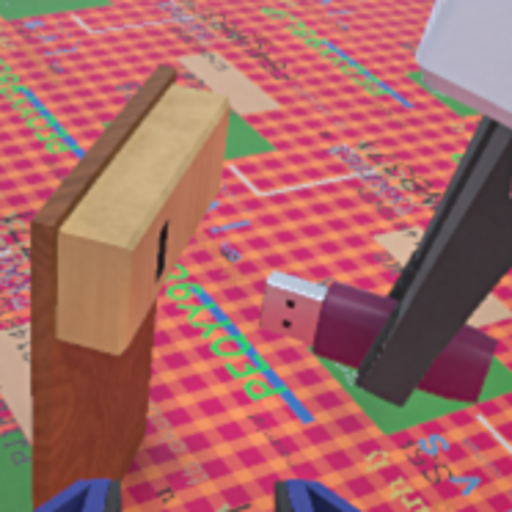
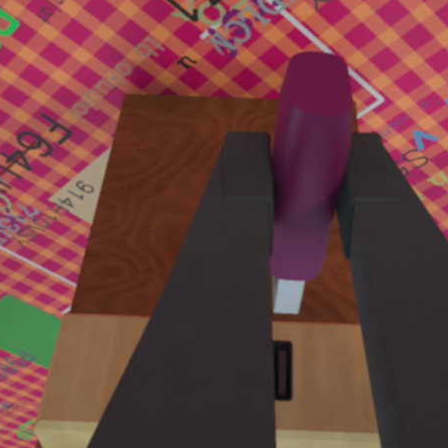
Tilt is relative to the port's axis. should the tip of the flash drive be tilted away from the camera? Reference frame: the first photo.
no

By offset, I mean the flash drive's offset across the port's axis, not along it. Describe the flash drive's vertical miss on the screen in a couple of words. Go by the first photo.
Too far down

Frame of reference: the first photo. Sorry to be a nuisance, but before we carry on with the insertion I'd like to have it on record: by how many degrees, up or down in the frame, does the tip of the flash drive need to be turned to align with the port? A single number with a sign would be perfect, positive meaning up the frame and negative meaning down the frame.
-3°

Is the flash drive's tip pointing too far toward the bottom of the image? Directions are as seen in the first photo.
No

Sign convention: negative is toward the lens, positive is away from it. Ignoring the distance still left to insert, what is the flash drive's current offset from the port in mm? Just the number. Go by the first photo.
2.5

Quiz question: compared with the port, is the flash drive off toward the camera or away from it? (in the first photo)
Away from it
